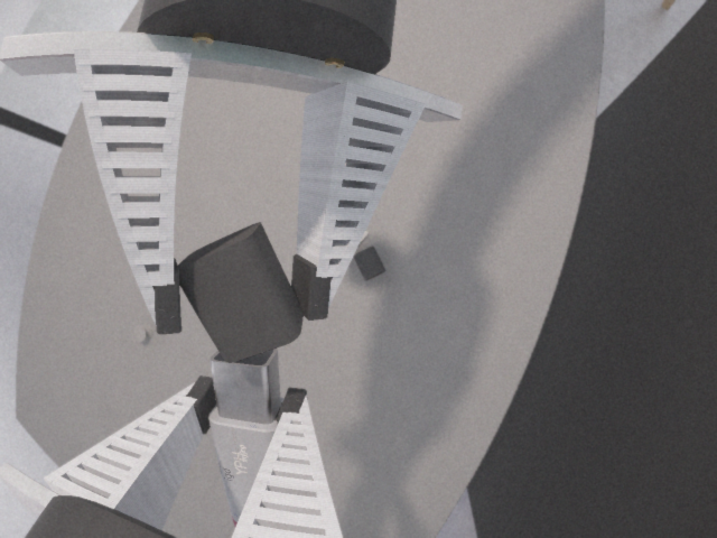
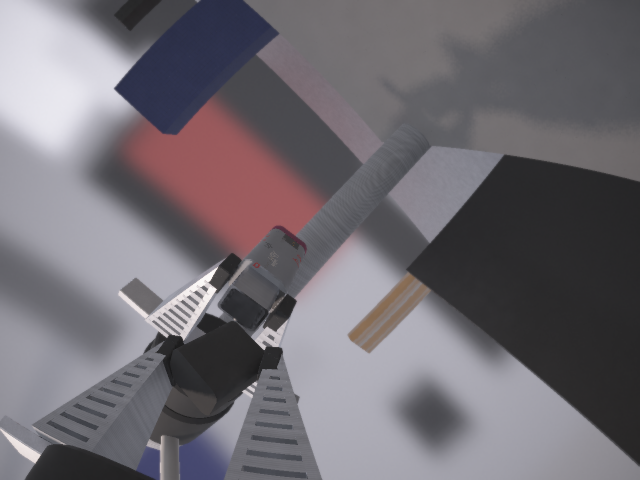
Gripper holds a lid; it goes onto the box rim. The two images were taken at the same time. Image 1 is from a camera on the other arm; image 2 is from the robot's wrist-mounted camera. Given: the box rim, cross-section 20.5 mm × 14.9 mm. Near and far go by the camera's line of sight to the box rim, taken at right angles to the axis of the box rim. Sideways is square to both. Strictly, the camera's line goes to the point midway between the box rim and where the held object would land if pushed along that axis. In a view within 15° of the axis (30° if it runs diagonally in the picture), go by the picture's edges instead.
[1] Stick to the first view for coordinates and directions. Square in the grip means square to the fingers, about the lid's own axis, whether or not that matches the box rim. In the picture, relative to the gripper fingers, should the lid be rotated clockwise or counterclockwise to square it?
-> It should be rotated counterclockwise.
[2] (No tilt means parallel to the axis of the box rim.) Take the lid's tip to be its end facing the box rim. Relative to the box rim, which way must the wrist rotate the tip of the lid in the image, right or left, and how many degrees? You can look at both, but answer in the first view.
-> Left, 24 degrees
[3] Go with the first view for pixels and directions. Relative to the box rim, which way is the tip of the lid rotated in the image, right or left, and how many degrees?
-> Right, 24 degrees
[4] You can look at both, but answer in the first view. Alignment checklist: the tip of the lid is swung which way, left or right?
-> right
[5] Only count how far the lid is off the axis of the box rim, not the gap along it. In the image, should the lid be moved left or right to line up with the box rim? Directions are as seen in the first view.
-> Left
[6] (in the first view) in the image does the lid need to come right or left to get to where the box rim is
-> left
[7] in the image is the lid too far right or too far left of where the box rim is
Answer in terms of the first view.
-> too far right
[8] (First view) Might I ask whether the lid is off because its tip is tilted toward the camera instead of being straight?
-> No
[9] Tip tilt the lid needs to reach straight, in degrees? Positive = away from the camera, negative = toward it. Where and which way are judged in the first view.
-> -3°
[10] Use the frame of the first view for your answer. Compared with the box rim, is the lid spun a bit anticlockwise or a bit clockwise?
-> anticlockwise
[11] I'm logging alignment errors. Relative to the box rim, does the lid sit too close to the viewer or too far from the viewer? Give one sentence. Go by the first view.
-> It sits too close to the viewer.
